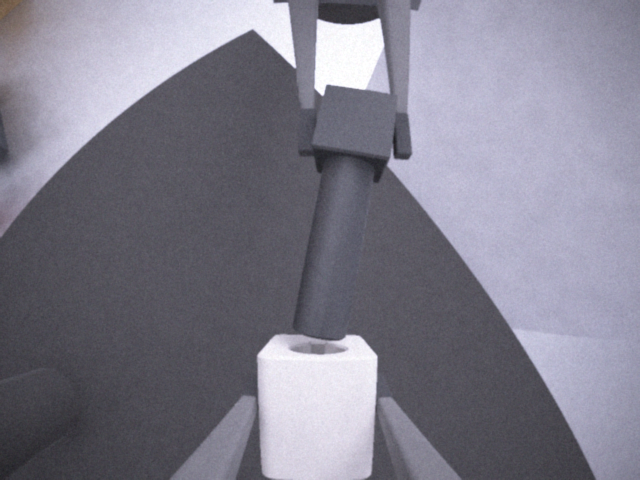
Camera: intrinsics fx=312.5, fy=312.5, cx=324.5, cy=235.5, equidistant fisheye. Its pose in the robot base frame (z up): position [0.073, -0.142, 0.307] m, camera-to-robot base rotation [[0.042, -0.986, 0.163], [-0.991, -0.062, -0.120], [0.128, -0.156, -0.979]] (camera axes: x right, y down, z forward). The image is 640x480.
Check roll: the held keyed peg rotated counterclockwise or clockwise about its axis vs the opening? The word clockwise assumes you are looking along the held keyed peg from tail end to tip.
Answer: clockwise

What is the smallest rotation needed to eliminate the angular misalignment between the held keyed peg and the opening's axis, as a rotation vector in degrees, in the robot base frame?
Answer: [0, 2, 10]

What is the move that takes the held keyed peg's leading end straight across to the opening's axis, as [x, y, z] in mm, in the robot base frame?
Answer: [0.0, 0.3, 2.2]

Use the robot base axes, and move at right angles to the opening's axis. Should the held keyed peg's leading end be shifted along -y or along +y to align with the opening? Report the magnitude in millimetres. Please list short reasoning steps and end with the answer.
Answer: Move right ≈ 0.0 mm, along [0.03, -0.99, 0.11]
Move to the far side ≈ -2.2 mm, along [0.00, -0.11, -0.99]
y: 0.0 × -0.99 + -2.2 × -0.11 = 0.2 mm
Answer: +y, 0.2 mm

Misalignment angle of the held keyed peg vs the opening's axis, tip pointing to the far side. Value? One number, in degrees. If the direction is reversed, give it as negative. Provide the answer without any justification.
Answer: 1

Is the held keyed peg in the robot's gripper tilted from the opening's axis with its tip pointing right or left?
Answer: left

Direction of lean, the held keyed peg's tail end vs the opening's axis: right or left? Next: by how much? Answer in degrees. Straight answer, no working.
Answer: right, 10°

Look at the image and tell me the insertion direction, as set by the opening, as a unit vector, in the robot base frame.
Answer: [-1.00, -0.03, 0.00]
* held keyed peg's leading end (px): (318, 334)
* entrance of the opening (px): (318, 348)
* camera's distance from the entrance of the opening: 12.8 cm
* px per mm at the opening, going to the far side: 0.5
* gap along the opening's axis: 5.2 mm
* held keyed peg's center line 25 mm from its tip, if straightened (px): (319, 274)
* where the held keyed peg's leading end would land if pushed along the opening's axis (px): (318, 347)
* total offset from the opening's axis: 2.2 mm
